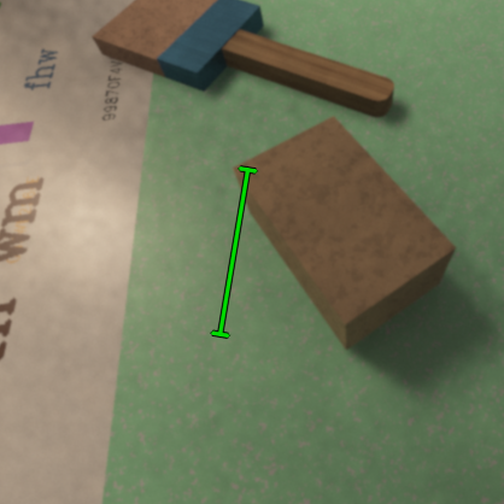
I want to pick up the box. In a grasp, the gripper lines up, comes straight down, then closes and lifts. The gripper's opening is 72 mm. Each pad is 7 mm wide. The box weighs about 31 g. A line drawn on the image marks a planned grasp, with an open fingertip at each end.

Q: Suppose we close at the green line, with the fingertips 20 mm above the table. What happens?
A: A finger catches its edge, and pushes it aside.
